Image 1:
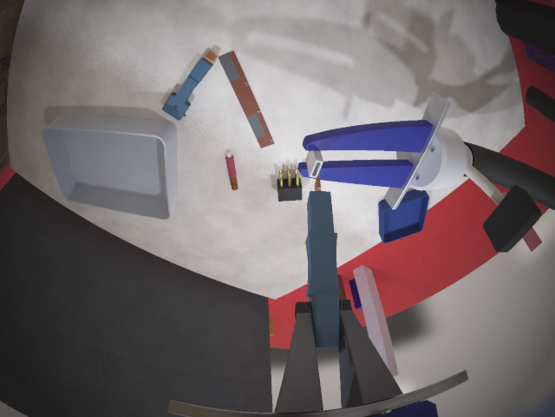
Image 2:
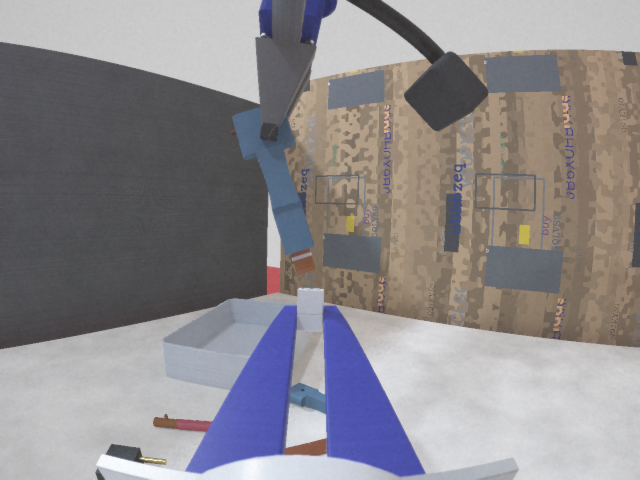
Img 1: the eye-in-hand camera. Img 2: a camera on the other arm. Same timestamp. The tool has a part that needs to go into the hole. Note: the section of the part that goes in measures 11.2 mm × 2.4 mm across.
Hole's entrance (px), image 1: [316, 169]
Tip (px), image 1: [317, 181]
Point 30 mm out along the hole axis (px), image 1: [323, 199]
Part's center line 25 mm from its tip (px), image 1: [319, 216]
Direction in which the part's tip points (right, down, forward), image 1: [0.03, -0.89, 0.46]
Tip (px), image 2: [306, 272]
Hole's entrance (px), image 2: [311, 289]
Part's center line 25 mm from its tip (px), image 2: [293, 229]
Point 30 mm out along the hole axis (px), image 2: [312, 235]
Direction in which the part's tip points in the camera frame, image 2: [0.29, 0.95, 0.04]
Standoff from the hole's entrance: 9.4 mm
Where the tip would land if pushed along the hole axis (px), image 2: [306, 288]
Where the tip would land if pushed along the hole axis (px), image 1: [315, 172]
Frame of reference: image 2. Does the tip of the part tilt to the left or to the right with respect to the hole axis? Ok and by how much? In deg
19° right
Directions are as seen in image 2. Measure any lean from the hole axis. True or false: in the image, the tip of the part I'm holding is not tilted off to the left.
True
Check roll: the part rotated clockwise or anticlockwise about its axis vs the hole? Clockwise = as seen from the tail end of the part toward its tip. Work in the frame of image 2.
Anticlockwise
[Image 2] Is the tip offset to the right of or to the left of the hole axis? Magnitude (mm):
2.7 mm left
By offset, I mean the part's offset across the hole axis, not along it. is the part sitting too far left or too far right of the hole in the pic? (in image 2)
too far left
